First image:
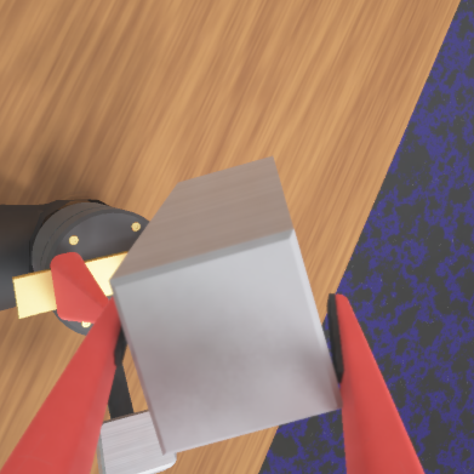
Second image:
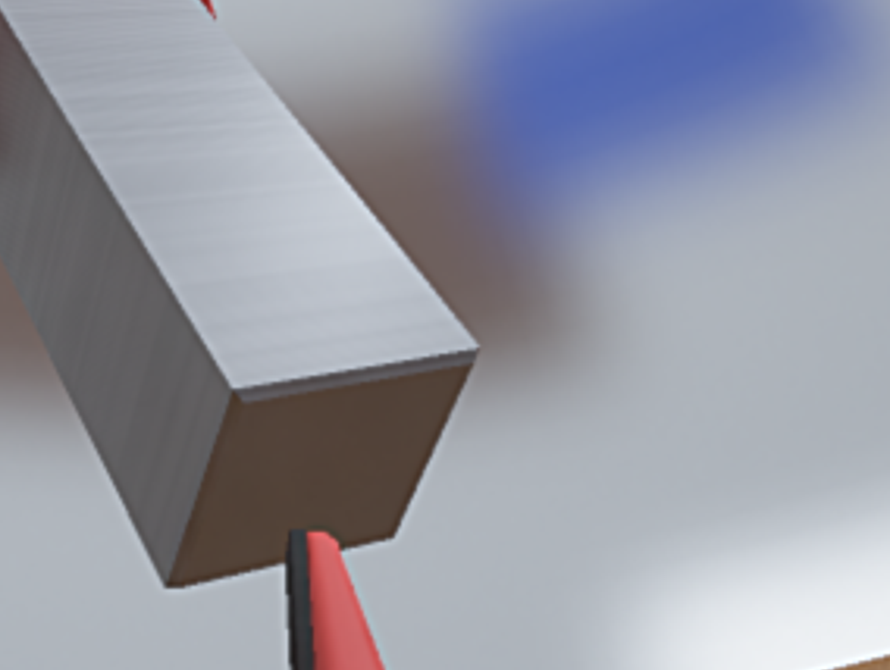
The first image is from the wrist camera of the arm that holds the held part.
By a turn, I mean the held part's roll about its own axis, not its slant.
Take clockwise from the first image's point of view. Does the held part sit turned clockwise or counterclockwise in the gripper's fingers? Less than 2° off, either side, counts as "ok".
Counterclockwise

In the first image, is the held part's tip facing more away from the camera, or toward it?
Away
